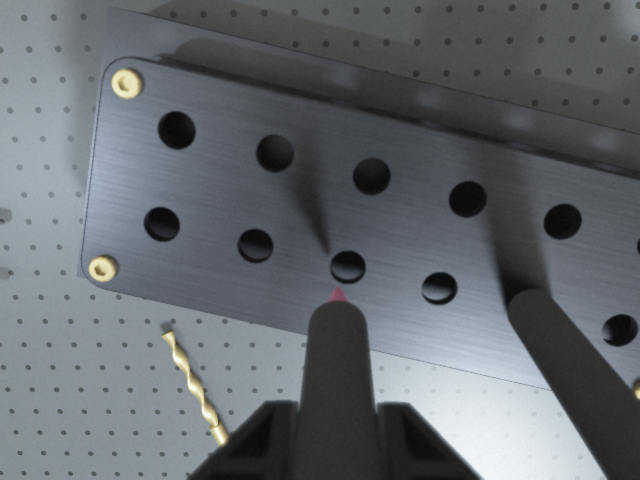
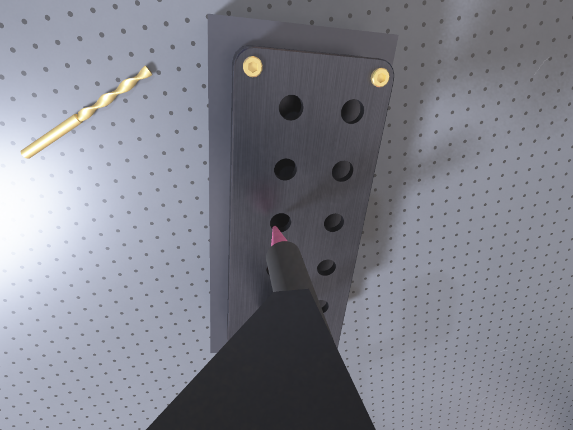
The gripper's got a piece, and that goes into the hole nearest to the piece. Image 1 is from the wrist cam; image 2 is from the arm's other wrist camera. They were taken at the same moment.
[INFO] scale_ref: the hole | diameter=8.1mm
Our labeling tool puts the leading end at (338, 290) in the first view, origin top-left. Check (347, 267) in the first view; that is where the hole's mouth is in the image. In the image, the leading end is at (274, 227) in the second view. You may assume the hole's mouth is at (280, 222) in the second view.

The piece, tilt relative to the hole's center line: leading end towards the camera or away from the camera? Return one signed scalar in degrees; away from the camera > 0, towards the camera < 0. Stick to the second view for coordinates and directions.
0

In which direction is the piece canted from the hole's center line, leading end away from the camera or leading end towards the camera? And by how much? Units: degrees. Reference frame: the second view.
0°

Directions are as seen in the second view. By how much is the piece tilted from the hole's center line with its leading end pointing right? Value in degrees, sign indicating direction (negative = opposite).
0

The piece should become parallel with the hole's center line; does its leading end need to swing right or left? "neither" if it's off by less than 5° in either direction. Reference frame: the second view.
neither

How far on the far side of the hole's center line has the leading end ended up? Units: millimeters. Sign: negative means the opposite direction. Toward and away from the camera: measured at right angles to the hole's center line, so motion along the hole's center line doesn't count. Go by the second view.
-2.4
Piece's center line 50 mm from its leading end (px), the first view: (337, 431)
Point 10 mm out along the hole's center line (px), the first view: (348, 284)
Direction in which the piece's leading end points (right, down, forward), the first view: [0.03, -0.29, 0.96]
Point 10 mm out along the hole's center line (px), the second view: (285, 236)
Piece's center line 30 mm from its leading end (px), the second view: (290, 279)
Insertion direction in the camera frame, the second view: [-0.17, -0.45, 0.88]
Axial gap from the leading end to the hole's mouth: 6.5 mm
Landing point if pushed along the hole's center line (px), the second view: (272, 219)
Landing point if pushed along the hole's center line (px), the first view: (338, 279)
